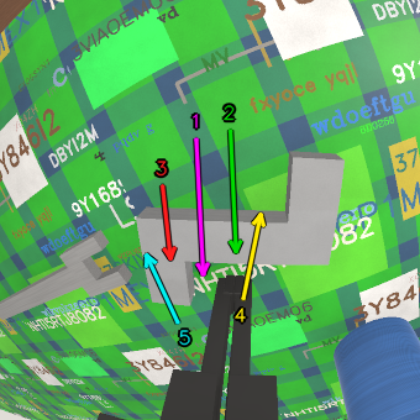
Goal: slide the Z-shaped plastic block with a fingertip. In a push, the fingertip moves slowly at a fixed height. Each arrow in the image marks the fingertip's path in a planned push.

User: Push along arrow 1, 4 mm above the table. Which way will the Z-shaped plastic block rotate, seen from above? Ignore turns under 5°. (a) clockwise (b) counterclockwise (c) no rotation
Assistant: b
